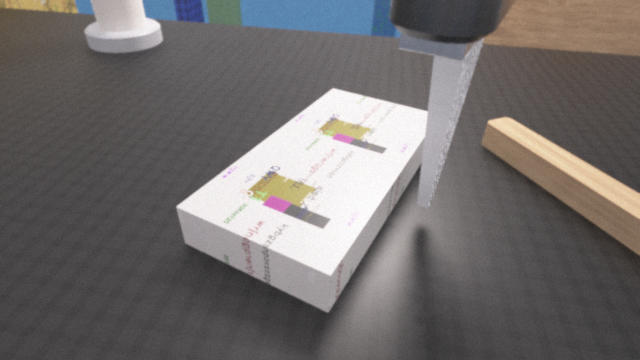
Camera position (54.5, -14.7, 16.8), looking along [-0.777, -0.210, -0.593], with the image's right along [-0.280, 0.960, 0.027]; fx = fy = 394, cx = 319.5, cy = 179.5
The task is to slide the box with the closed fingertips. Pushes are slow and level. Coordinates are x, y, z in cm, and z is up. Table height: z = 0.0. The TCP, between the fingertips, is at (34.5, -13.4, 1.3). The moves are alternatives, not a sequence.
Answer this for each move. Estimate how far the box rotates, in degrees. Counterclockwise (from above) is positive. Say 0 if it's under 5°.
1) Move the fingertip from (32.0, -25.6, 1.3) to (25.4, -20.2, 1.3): -14
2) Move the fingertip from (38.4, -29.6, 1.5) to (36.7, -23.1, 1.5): 11
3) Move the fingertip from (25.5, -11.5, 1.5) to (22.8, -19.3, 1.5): 27
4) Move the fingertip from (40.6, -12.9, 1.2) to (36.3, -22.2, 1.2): -28
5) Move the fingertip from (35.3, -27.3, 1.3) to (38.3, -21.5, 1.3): 22
